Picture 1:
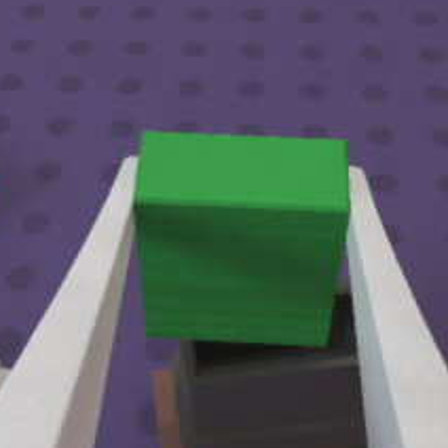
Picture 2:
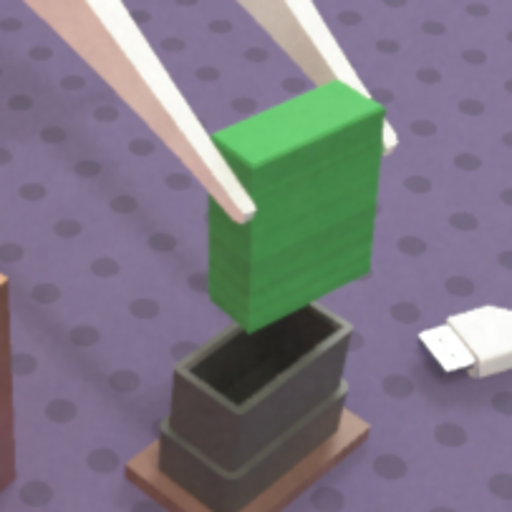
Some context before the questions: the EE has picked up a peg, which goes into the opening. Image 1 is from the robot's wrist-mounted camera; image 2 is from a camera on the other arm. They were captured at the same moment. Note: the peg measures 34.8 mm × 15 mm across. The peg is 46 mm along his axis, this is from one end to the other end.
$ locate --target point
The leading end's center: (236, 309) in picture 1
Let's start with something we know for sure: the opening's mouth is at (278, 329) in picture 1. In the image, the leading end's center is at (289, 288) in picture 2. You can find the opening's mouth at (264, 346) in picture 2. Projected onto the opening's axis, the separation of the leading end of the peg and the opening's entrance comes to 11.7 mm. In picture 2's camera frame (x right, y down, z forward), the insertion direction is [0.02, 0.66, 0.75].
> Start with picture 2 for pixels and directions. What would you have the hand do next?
Swing the peg's upper end 5° right and 3° toward the camera, pivoting on its leading end. Turn it 11° counterclockwise, as seen from its upper end. Shift the peg 3.5 mm left and 8.6 mm toward the camera. Then push it straight in.
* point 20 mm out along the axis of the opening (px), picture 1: (281, 270)
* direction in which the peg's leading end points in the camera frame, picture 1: [0.01, 0.66, 0.75]
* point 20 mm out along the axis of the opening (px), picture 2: (273, 284)
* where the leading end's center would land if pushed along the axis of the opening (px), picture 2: (283, 323)
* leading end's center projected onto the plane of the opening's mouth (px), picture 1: (236, 343)
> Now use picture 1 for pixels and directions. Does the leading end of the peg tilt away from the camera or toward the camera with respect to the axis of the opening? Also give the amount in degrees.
away, 6°
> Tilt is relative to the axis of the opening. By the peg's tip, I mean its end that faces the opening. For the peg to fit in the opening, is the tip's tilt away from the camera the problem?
Yes
